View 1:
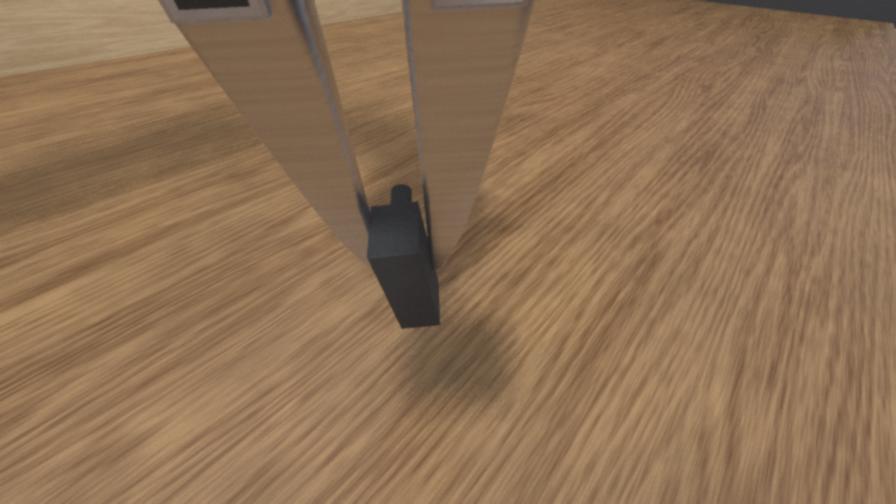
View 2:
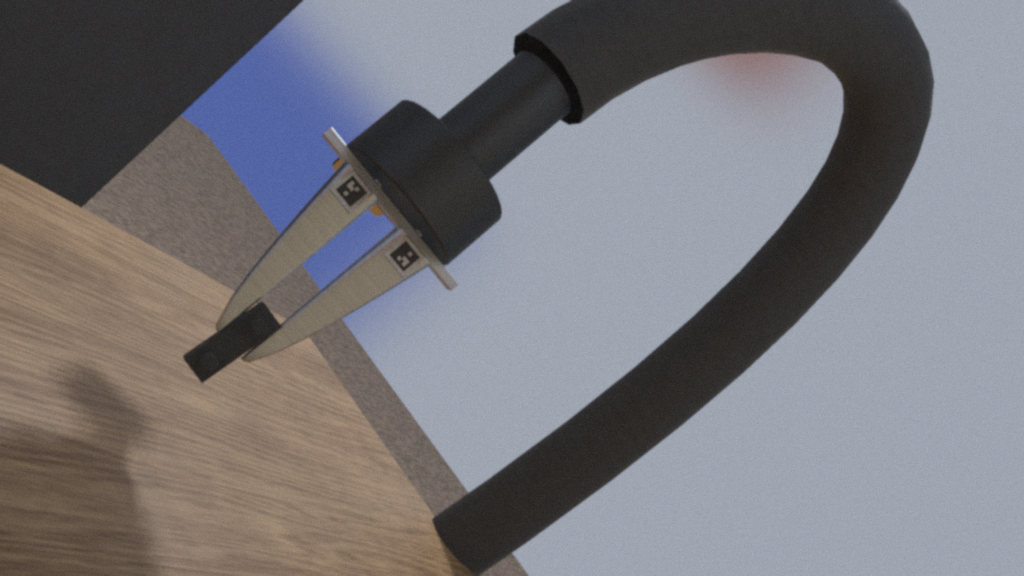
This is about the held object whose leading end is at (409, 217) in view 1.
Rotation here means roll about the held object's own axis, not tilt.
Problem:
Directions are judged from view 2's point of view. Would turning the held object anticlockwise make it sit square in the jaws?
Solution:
Yes
